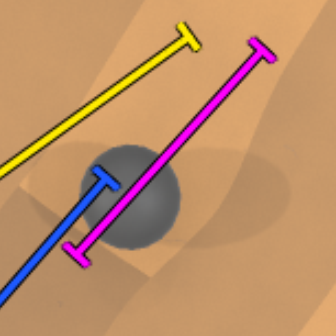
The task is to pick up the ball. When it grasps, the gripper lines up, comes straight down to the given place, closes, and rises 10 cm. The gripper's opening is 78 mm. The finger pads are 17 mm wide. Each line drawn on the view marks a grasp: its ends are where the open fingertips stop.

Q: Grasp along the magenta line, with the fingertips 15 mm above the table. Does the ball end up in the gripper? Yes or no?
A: Yes
